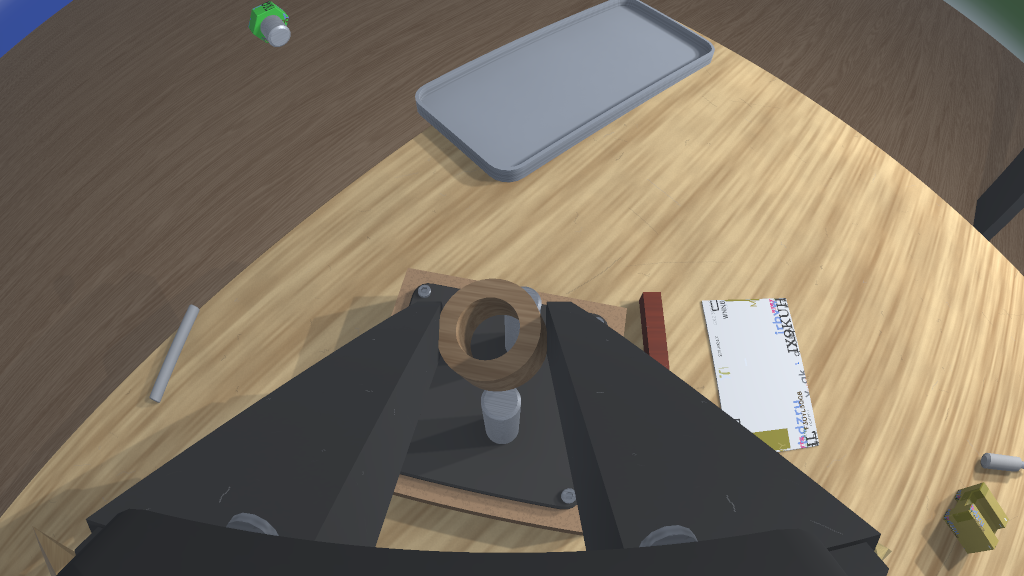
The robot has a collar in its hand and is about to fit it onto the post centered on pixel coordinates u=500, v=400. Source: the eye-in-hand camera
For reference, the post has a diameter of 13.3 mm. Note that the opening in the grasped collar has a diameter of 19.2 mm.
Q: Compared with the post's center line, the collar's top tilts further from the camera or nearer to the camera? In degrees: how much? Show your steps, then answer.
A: Lower end at (499, 343)
10 mm back along its center line: (491, 333)
If it were straight, that would be at (499, 330)
The difference has a component of 2.7 px nearer to the camera
At about 3.05 px/mm, that's 2.7 / 3.05 = 0.9 mm
Its top leans asin(0.9 / 10) = 5° that way, so its lower end points further from the camera
Answer: Nearer, 5°
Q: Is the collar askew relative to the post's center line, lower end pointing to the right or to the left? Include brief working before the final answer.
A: Lower end at (499, 343)
10 mm back along its center line: (491, 333)
If it were straight, that would be at (499, 330)
The difference has a component of 7.4 px to the left
At about 3.34 px/mm, that's 7.4 / 3.34 = 2.2 mm
Its top leans asin(2.2 / 10) = 13° that way, so its lower end points to the right
Answer: Right
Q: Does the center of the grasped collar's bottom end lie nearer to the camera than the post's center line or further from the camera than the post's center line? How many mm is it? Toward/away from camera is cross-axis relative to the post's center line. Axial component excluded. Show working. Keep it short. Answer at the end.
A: Lower end at (499, 343), post at (500, 400)
Gap along the axis ≈ 12.1 mm
Pushed straight on, it lands at (500, 357)
Its miss has a component of 43.1 px further from the camera
Scale that way ≈ 2.84 px/mm
Offset = 43.1 / 2.84 = 15.2 mm
Answer: Further, 15.2 mm
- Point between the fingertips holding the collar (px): (494, 324)
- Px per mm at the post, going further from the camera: 2.9
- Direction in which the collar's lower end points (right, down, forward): [0.22, 0.38, 0.90]
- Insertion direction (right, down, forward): [0.00, 0.48, 0.88]
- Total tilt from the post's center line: 14°
